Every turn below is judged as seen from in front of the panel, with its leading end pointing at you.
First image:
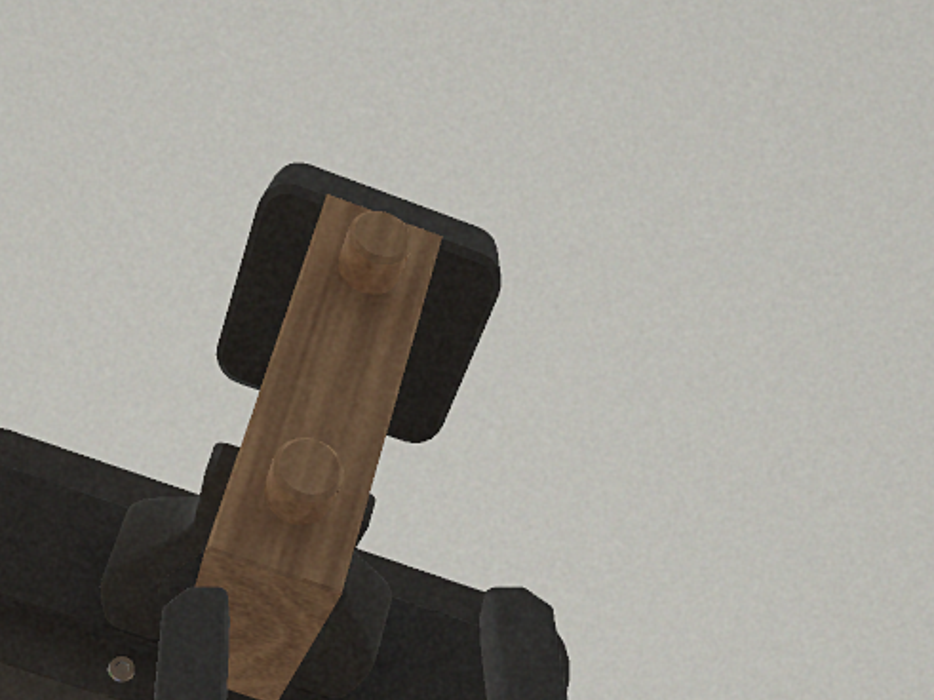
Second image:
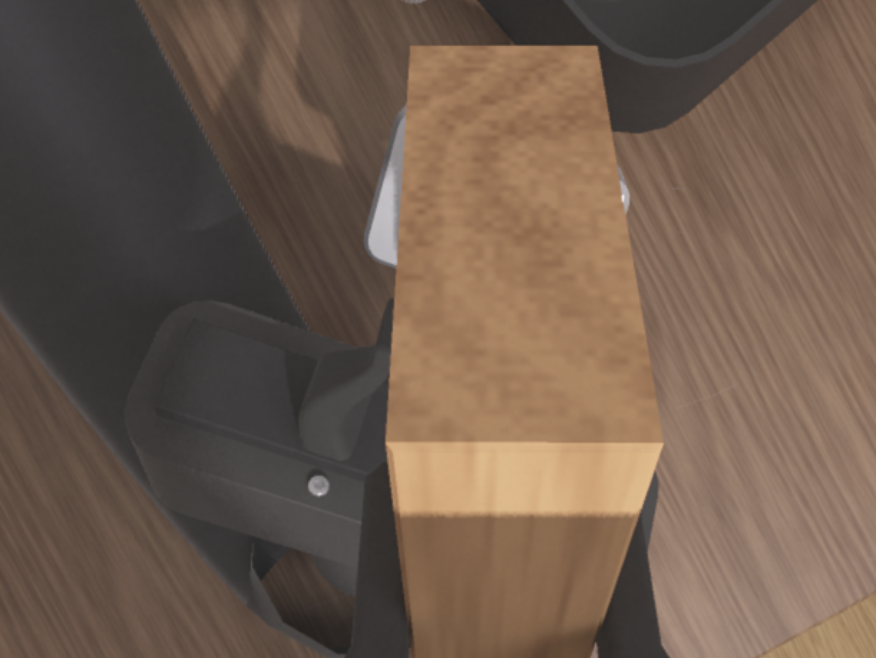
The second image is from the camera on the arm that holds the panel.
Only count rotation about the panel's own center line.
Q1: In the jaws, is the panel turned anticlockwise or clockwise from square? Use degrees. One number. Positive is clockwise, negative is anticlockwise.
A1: 0
